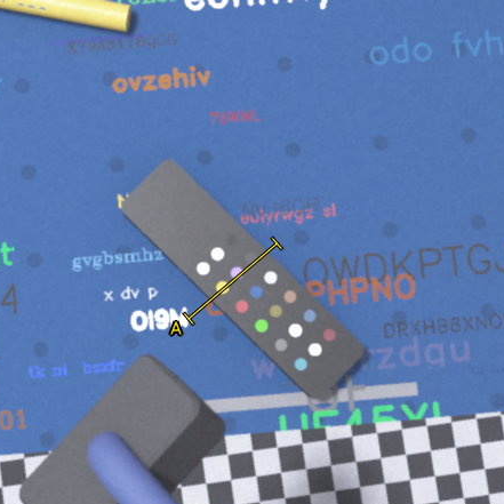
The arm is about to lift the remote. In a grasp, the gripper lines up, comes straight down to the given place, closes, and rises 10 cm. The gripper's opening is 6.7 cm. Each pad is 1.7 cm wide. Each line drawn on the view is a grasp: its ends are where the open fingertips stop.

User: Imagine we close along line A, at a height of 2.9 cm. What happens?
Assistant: The fingers miss it, and close on air.
